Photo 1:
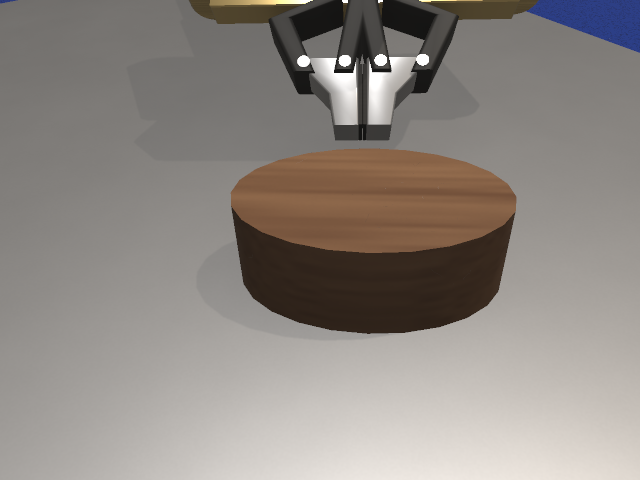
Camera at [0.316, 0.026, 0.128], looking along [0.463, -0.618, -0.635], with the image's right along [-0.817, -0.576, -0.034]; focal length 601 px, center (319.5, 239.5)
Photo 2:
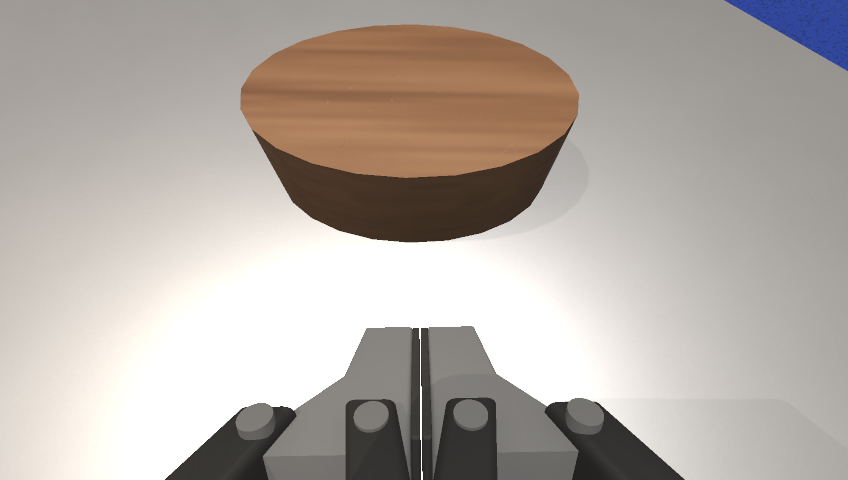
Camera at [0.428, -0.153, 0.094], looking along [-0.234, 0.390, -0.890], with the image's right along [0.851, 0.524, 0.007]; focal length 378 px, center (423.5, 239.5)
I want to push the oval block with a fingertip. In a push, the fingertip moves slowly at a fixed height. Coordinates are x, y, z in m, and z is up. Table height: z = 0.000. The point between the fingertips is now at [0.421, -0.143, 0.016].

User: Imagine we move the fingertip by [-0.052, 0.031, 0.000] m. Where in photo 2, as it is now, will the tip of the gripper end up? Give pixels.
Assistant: [313, 149]

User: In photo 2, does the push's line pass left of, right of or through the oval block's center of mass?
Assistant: Left of it

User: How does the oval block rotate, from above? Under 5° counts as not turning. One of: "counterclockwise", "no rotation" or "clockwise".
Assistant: clockwise
